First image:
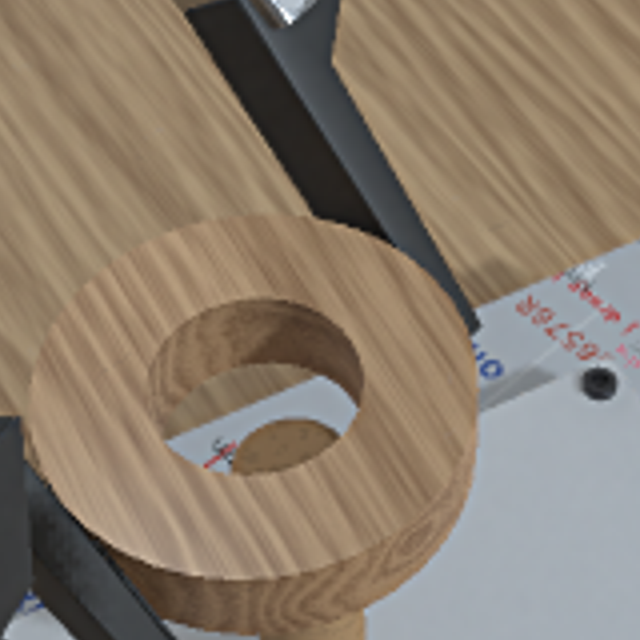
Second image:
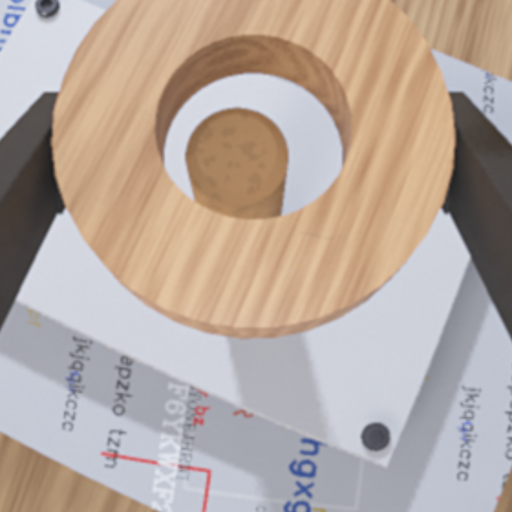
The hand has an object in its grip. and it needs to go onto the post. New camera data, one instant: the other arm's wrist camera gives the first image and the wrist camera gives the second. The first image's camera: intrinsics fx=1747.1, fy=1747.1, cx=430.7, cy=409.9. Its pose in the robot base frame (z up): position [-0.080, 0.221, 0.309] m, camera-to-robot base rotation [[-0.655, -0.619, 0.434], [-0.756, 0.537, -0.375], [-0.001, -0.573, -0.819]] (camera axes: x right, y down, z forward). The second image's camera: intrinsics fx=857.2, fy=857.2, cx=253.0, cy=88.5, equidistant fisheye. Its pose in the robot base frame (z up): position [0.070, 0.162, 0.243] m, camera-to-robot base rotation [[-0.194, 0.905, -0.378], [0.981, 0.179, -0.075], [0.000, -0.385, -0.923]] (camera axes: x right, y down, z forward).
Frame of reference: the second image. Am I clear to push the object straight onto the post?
Yes. It's lined up and straight, so guide it straight on.
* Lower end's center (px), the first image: [263, 446]
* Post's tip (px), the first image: [291, 460]
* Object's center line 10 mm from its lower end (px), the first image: [257, 402]
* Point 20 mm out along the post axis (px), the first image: [280, 371]
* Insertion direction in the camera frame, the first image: [0.00, 0.57, 0.82]
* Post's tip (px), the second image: [236, 151]
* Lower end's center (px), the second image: [253, 155]
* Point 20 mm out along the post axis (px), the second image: [233, 104]
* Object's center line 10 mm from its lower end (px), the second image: [253, 133]
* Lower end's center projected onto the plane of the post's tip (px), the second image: [253, 164]
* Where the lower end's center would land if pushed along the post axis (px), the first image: [266, 465]
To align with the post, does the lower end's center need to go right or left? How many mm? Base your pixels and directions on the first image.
3 mm right
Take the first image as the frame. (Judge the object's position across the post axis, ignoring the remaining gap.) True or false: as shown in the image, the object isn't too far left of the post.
False
